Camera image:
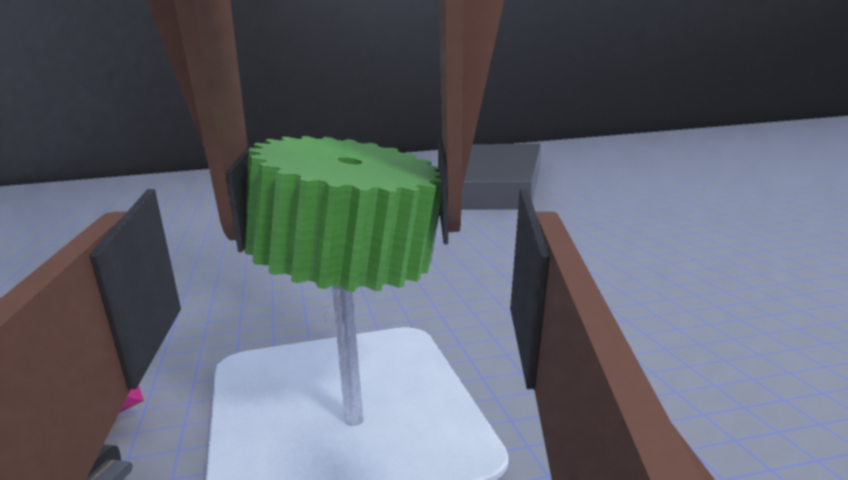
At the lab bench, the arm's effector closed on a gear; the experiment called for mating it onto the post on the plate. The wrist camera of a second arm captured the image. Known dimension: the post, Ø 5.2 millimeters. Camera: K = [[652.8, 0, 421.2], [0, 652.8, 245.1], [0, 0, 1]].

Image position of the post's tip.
(342, 285)
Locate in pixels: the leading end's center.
(339, 250)
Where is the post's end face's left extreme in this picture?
(331, 286)
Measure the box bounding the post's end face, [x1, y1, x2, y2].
[331, 282, 352, 289]
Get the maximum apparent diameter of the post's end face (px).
20 px
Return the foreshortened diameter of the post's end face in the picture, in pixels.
7 px
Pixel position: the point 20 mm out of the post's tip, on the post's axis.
(335, 210)
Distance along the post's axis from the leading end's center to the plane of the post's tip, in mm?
10 mm
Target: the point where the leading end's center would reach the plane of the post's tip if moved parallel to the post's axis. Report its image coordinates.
(342, 290)
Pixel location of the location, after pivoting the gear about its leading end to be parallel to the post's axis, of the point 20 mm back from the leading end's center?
(331, 171)
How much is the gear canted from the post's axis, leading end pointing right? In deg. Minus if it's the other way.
-11
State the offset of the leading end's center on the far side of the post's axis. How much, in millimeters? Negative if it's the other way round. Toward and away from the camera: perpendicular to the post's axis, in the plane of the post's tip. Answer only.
-3
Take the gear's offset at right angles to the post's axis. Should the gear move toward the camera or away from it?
away
